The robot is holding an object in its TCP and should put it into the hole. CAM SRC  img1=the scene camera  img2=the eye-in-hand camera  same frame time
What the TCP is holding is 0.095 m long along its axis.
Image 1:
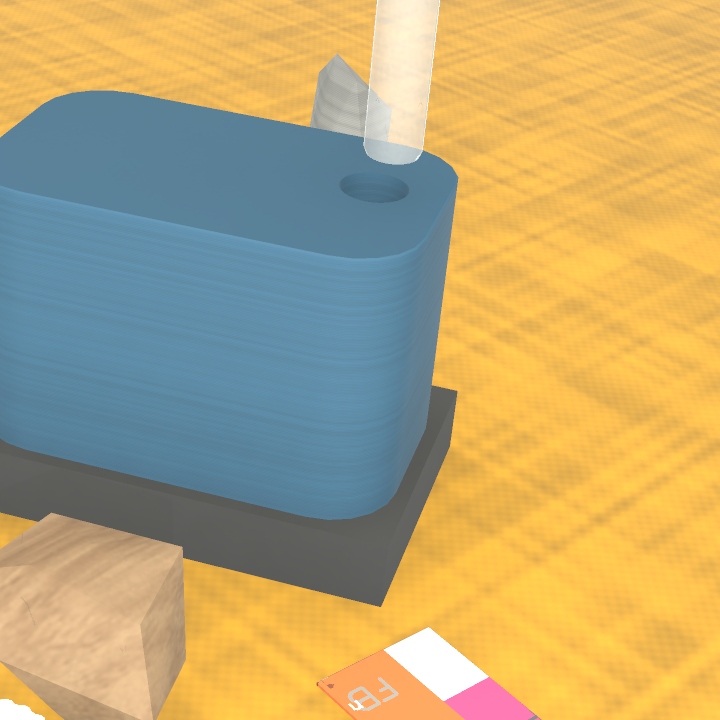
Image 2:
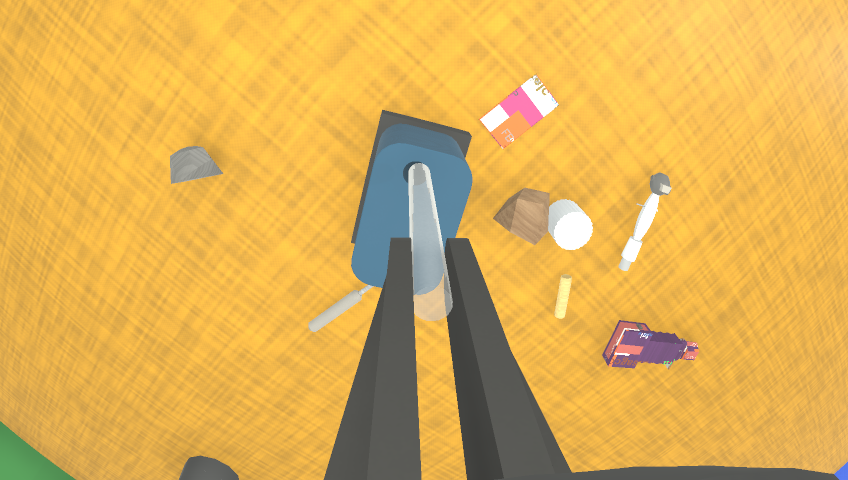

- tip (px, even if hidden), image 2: (419, 172)
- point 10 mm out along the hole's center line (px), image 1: (380, 124)
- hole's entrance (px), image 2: (415, 173)
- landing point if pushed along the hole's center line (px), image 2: (418, 168)
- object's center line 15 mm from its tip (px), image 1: (402, 55)
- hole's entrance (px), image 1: (374, 187)
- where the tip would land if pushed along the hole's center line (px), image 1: (388, 192)
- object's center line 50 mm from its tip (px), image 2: (423, 221)

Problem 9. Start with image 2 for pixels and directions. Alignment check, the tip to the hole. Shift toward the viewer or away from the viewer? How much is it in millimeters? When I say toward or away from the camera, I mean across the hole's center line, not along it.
away, 2.0 mm
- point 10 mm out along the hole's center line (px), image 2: (416, 180)
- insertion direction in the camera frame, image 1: [-0.09, 0.85, 0.51]
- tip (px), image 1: (392, 153)
